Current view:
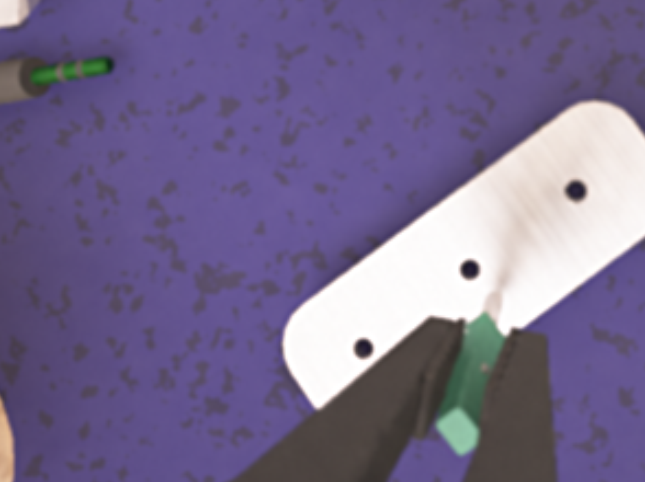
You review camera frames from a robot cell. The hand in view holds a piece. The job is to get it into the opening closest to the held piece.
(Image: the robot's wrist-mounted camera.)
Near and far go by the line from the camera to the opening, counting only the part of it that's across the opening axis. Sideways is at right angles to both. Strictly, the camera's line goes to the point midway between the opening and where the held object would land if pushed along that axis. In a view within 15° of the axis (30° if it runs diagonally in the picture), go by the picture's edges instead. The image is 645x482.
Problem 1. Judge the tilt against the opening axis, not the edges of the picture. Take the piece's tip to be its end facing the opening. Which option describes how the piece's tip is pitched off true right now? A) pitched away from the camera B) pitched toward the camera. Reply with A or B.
B
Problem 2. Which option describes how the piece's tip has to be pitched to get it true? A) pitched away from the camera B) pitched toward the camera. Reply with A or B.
A
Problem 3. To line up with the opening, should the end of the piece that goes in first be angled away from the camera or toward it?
away
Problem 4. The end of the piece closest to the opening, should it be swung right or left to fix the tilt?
It should be swung right.
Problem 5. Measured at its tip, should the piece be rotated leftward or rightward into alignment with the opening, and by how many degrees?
Rightward, 6.3°
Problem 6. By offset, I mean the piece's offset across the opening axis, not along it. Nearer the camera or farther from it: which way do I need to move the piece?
Nearer the camera.
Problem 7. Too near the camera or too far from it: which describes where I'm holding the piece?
Too far from it.
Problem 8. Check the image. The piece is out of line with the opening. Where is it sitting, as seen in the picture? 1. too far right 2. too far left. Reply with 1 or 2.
1
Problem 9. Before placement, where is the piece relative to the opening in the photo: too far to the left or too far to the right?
It's too far to the right.
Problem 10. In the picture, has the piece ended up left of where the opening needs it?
No
